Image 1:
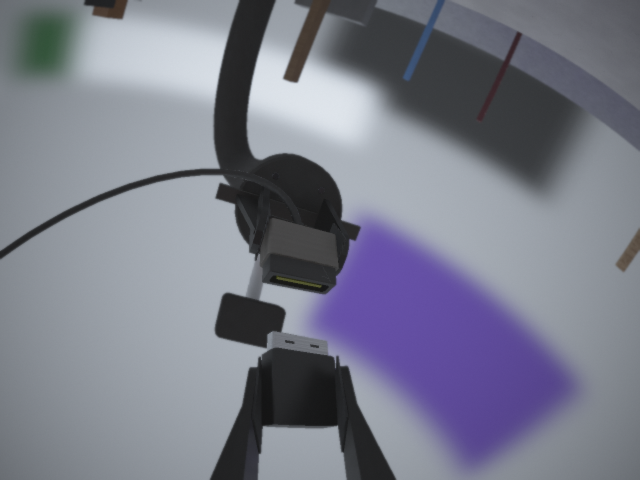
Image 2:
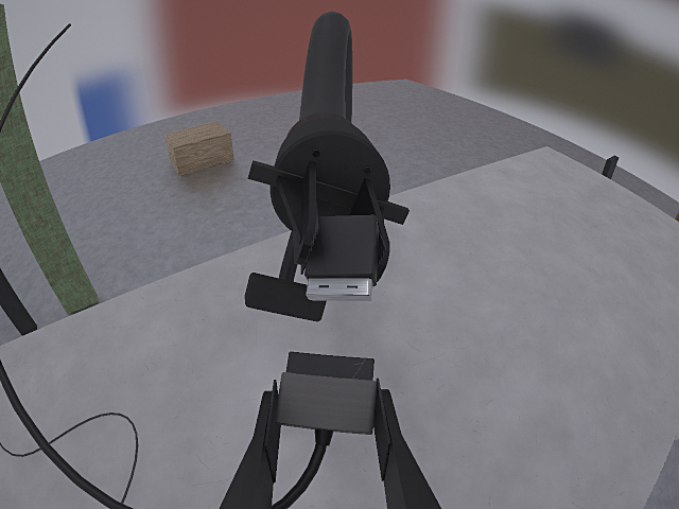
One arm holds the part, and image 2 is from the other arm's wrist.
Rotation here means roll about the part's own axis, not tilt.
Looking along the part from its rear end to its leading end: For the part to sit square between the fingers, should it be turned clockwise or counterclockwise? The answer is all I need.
counterclockwise
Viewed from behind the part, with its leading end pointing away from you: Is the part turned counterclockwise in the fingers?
no
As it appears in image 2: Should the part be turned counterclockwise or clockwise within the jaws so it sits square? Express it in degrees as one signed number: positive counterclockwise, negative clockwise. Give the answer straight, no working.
-30
